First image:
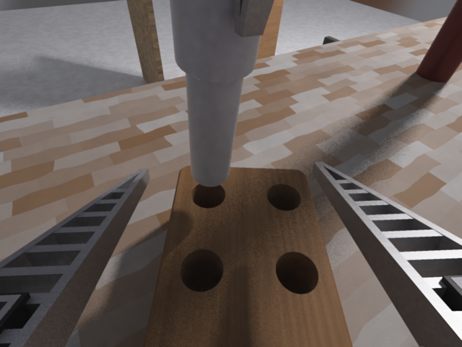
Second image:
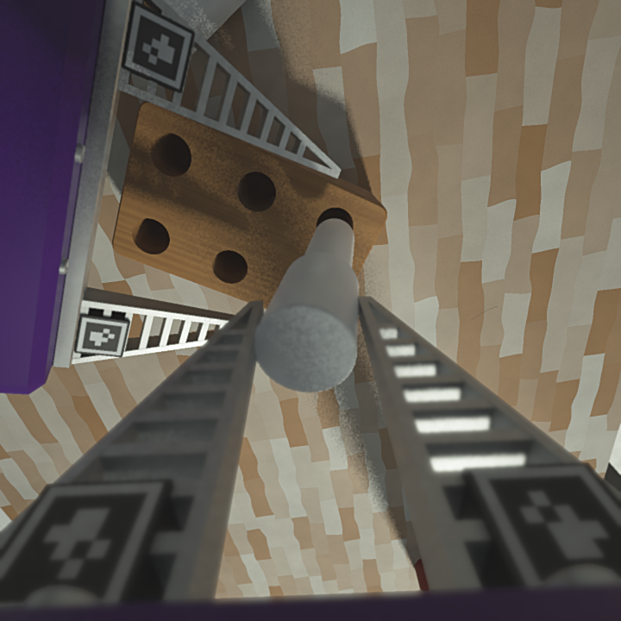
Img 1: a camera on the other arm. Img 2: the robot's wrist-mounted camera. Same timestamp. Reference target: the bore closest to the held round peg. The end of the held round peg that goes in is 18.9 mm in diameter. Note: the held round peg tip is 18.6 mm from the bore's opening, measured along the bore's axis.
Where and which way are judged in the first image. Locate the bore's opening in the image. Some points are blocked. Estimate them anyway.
(208, 194)

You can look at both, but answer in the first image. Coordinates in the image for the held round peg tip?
(210, 173)

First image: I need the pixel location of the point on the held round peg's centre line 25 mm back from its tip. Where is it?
(211, 138)

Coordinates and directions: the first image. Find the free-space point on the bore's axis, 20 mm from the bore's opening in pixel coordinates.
(207, 169)

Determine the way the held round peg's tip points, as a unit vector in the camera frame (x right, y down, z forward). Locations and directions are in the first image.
[-0.10, 0.58, 0.81]

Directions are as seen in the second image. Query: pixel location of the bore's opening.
(334, 226)

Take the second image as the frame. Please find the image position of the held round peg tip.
(334, 237)

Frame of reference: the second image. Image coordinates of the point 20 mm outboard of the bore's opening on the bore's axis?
(338, 237)

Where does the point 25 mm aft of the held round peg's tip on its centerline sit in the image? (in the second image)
(329, 254)

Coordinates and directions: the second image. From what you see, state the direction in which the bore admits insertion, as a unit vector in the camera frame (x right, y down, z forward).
[-0.02, -0.46, 0.89]

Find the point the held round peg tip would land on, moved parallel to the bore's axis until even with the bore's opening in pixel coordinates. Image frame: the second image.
(331, 227)

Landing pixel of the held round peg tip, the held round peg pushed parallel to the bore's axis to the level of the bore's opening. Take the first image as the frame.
(210, 196)

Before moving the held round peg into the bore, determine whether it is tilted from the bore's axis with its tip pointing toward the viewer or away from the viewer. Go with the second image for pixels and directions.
away

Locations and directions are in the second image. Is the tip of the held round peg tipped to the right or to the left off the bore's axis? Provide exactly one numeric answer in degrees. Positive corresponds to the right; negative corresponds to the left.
8

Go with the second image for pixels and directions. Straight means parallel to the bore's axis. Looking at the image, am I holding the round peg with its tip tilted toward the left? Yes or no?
No

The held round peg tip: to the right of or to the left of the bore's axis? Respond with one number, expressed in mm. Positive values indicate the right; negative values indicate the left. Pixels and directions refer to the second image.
-2

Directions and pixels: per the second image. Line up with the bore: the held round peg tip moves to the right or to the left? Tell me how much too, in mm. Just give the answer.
2 mm right

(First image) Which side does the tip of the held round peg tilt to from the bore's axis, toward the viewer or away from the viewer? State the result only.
away

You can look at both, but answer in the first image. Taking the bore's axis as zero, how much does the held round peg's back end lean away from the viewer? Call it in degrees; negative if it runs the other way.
-8

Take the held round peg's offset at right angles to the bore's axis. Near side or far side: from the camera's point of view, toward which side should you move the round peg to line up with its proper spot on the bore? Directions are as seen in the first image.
Far side

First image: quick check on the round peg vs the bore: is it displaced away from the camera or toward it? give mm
toward the camera, 1 mm
